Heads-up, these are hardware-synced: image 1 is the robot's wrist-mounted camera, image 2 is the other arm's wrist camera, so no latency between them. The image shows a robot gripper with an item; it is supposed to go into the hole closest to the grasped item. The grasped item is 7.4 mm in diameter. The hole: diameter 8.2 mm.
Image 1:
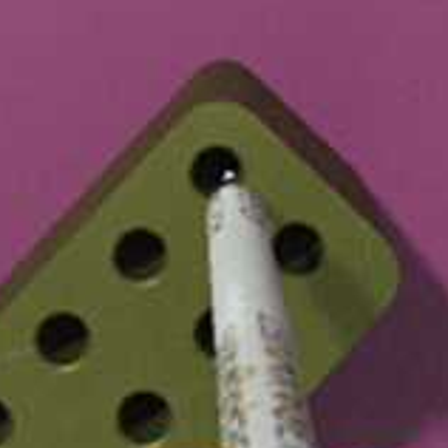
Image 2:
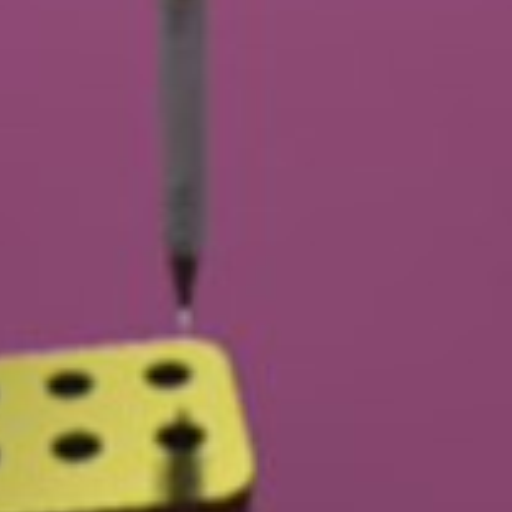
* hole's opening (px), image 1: x=217, y=174
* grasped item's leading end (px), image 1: x=229, y=174
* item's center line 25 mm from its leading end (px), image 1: x=237, y=233
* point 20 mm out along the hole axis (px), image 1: x=214, y=210
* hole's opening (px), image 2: x=168, y=374
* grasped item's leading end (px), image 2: x=184, y=325
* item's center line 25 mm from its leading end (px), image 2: x=183, y=205
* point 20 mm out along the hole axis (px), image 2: x=164, y=280
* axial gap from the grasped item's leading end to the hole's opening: 10.1 mm
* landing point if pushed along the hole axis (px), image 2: x=185, y=372
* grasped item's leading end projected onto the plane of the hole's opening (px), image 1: x=229, y=158
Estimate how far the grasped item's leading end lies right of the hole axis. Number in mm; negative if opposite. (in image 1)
2.0
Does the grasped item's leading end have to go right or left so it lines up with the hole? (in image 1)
left
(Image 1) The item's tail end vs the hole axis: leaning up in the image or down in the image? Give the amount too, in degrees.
2.3° down
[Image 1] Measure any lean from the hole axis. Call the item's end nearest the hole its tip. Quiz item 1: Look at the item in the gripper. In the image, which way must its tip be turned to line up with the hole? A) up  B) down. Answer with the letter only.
B
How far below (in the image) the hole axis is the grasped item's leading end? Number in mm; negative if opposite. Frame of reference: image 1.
-2.5
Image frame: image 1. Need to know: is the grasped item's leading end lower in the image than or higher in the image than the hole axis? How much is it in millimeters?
2.5 mm higher
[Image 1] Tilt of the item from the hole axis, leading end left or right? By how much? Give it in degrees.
3.1° left
